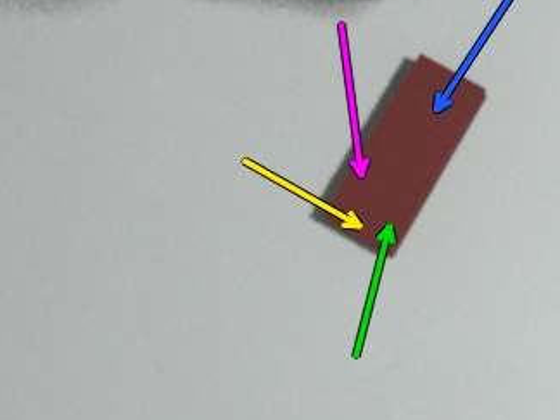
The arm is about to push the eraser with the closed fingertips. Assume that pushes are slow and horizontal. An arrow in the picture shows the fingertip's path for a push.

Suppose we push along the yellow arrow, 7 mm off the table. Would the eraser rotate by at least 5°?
Yes

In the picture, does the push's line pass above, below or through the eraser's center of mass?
Below it

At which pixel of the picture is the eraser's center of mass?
[406, 155]

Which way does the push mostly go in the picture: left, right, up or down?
right

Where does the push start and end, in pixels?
From [245, 161] to [359, 225]
